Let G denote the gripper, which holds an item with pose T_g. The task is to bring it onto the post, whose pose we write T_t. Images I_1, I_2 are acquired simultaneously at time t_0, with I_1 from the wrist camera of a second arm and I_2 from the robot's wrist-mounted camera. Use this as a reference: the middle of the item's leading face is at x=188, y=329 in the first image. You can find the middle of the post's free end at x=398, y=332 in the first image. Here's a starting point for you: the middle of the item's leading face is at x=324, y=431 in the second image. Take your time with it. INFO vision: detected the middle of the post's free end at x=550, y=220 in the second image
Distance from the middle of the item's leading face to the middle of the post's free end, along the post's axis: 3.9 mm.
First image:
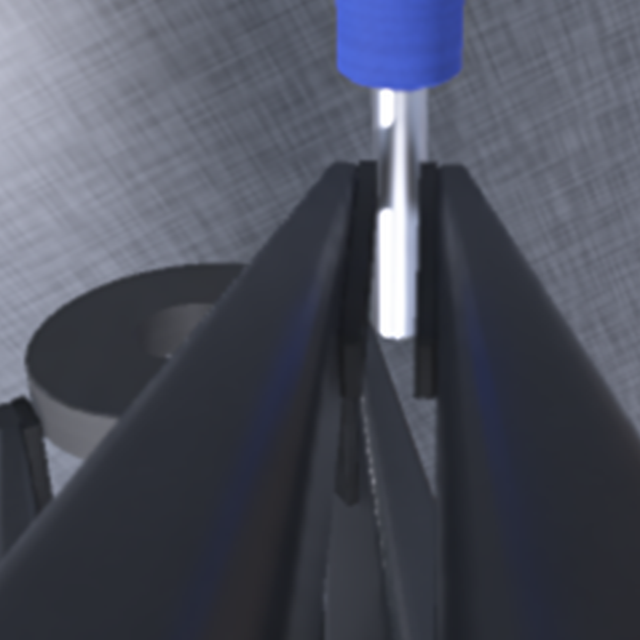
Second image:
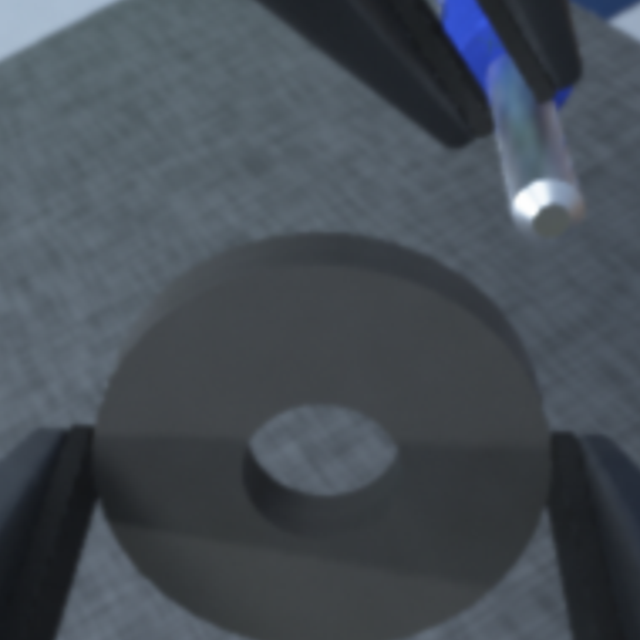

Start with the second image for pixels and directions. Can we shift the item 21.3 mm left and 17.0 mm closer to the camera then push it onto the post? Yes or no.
No. That move goes the wrong way. Swing the item's back end 4° farther from the camera, pivoting on its leading end. Move the item 21.3 mm right and 17.0 mm closer to the camera. Then slide it straight on.

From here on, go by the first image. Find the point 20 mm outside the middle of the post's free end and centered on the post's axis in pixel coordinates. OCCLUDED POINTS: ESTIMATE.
x=397, y=464

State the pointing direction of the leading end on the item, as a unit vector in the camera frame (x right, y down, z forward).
[-0.01, -0.93, -0.35]

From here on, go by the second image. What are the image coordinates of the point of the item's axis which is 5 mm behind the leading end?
x=322, y=462

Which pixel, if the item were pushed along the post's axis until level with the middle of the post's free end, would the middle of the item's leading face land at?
x=325, y=406

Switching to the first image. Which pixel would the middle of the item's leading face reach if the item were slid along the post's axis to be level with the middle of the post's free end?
x=186, y=302

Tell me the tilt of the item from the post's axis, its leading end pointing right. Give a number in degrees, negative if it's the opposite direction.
-1
